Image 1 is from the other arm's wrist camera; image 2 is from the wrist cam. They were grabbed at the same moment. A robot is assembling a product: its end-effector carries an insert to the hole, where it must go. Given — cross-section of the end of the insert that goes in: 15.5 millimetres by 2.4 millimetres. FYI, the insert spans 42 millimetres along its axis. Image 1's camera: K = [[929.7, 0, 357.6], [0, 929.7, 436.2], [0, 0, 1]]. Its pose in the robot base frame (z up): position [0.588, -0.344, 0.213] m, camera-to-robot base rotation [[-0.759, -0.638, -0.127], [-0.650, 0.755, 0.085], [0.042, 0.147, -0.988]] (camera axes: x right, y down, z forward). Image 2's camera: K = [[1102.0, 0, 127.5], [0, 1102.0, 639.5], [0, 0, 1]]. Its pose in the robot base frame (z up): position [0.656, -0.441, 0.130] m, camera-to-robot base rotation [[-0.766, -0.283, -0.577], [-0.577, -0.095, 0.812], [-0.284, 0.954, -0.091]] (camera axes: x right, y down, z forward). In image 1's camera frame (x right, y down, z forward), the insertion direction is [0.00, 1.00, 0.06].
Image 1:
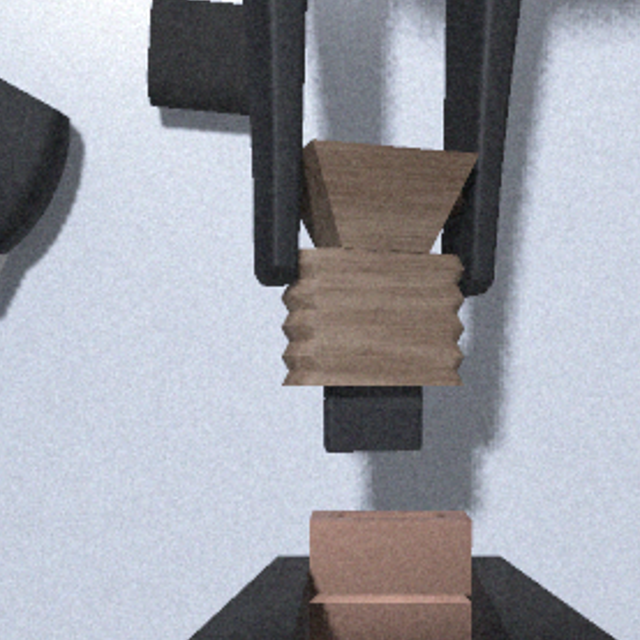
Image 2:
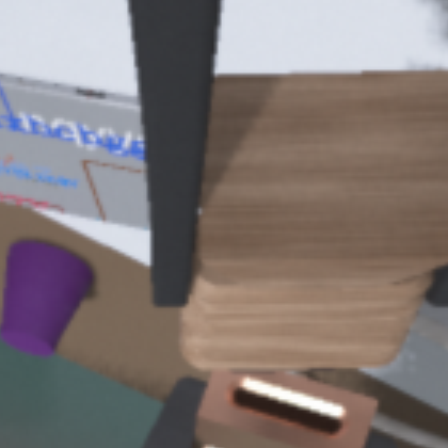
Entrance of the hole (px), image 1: (389, 515)
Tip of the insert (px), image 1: (373, 451)
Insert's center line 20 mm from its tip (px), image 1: (373, 316)
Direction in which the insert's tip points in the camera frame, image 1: [0.00, 1.00, 0.06]
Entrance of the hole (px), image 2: (287, 408)
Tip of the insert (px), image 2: (282, 363)
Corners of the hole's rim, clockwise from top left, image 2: (237, 382), (345, 415), (338, 434), (230, 400)
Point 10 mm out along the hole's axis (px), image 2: (296, 377)
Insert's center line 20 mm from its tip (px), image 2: (300, 285)
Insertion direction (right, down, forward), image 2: [0.03, 0.20, 0.98]
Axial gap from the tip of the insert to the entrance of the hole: 9.4 mm
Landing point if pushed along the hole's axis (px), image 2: (274, 393)
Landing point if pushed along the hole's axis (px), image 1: (373, 514)
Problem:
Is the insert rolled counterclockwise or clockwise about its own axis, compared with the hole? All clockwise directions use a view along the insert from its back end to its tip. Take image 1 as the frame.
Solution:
Counterclockwise
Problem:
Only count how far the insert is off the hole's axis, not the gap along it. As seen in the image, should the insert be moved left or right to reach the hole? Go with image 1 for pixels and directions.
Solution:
Right
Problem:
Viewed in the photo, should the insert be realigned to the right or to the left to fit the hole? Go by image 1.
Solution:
Right
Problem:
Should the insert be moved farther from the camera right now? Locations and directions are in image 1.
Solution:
No
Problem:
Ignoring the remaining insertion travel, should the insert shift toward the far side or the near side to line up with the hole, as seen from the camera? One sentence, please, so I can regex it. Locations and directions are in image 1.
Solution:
It should shift toward the near side.
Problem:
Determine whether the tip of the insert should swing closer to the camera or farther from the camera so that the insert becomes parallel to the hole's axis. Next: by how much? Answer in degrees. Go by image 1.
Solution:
0°
